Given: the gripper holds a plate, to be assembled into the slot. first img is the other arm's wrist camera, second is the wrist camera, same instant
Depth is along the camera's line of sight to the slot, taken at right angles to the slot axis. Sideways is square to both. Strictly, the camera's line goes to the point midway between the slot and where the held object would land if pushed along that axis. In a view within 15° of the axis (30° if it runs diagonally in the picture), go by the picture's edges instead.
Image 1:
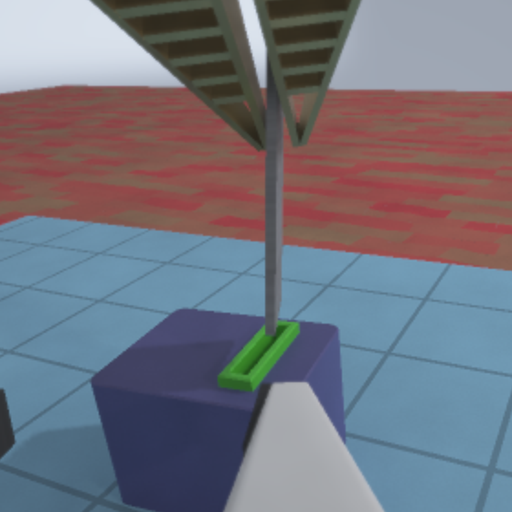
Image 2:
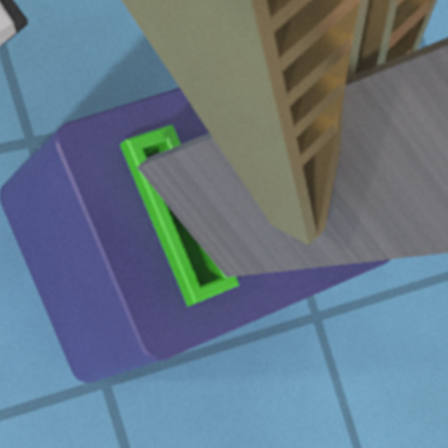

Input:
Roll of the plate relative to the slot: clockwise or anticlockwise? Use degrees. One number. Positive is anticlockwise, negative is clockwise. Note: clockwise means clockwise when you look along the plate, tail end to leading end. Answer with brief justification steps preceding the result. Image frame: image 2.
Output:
Across its leading end, its midline runs from [141, 162] to [230, 272]
Matched to the slot, that would run from [162, 150] to [211, 285]
So it's rolled about 20° anticlockwise
Final answer: 20

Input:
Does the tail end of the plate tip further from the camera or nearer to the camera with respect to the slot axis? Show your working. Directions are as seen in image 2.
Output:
If it were straight, the plate would be seen about 26° from end-on
It's seen about 22° from end-on
Its tail end leans 26 - 22 = 4° nearer to the camera, so its leading end points further from the camera
Final answer: Nearer

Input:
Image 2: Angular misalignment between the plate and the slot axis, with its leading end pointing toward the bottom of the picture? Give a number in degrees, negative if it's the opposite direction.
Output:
-6

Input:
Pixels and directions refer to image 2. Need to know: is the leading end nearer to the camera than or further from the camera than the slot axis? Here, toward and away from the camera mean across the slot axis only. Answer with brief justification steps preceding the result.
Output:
Image 2: leading end at [186, 218], slot at [184, 212]
Image 1: leading end at [273, 317], slot at [260, 346]
Let g be the gap along the axis, d the offset away from image 2's camera, and s the offset downward in image 2
s ≈ 1.0 mm
In image 2 it looks -0.1 mm out along the axis: 0.43 g + 0.9 d - 0.01 s = -0.1
In image 1 it looks 6.4 mm out along the axis: 0.87 g + 0.17 d + 0.47 s = 6.4
Solving: g = 7.5 mm, d = -3.7 mm
Final answer: Nearer
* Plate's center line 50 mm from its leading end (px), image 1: [275, 97]
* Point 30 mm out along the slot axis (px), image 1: [245, 229]
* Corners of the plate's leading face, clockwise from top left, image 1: [272, 300], [281, 301], [275, 336], [264, 335]
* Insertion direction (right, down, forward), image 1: [0.05, 0.92, 0.40]
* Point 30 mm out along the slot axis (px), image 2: [267, 163]
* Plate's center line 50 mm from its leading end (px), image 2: [348, 179]
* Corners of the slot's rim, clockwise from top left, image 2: [143, 147], [167, 139], [224, 276], [201, 286]
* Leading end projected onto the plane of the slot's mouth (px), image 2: [168, 229]
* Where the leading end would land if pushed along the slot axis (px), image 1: [276, 345]

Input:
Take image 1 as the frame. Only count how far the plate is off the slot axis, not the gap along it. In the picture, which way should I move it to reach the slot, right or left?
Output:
left

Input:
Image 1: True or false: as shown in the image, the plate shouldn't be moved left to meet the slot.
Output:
False

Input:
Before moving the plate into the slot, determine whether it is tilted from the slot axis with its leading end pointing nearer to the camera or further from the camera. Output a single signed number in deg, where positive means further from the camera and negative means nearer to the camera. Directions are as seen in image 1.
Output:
-4

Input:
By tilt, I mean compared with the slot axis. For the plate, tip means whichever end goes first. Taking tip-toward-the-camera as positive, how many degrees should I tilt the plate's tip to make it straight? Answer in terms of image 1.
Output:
-4 degrees
